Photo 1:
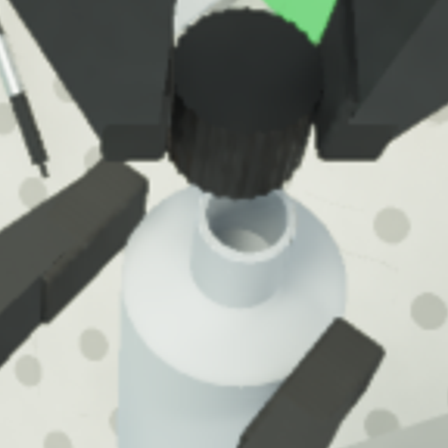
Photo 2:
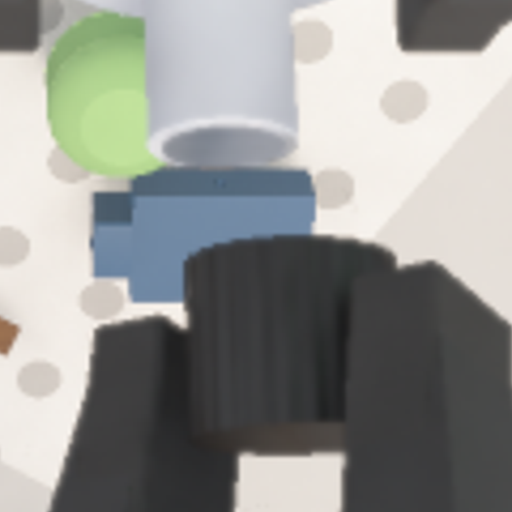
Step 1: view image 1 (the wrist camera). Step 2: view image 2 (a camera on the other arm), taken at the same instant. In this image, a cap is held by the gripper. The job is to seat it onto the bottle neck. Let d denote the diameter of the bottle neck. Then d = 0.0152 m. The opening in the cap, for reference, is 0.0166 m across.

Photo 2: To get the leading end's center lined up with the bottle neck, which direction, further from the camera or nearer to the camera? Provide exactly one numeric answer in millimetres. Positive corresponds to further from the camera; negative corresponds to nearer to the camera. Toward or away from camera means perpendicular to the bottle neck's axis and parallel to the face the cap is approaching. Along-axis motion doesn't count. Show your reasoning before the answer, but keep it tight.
Photo 2: leading end at [289, 262], bottle neck at [223, 147]
Photo 1: leading end at [234, 137], bottle neck at [246, 215]
Let g be the gap along the axis, d the offset away from photo 2's camera, and s the offset to the right in photo 2
s ≈ 6.0 mm
In photo 2 it looks 11.7 mm out along the axis: 0.94 g + 0.33 d - 0.01 s = 11.7
In photo 1 it looks 10.9 mm out along the axis: 0.48 g + 0.83 d + 0.29 s = 10.9
Solving: g = 10.8 mm, d = 4.8 mm
Answer: -4.8
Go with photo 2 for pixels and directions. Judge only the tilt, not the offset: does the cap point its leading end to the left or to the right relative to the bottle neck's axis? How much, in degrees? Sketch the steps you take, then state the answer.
Leading end at [289, 262]
10 mm back along its center line: [294, 361]
If it were straight, that would be at [294, 361]
The difference has a component of 0.6 px to the left
At about 10.3 px/mm, that's 0.6 / 10.3 = 0.1 mm
Its rear end leans asin(0.1 / 10) = 1° that way, so its leading end points to the right
Answer: 1 degree right
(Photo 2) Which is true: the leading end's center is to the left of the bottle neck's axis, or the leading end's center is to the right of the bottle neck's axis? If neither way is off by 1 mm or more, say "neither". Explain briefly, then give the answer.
Leading end at [289, 262], bottle neck at [223, 147]
Gap along the axis ≈ 10.8 mm
Pushed straight on, it lands at [283, 160]
Its miss has a component of 59.4 px to the right
Scale that way ≈ 9.93 px/mm
Offset = 59.4 / 9.93 = 6.0 mm
Answer: Right
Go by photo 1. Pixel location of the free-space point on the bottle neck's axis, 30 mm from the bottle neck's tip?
[268, 109]
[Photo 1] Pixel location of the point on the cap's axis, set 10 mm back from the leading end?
[241, 99]
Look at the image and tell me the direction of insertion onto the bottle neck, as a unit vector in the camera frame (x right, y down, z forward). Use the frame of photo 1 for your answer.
[-0.02, 0.52, 0.85]
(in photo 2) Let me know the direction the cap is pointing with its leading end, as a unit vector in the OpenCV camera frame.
[0.00, -0.93, 0.37]
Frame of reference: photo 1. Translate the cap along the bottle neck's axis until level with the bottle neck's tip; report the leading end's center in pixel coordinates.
[228, 173]
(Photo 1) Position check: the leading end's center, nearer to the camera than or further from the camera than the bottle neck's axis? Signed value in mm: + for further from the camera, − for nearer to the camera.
6.6
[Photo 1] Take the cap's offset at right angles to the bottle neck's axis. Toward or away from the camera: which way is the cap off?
Away from the camera
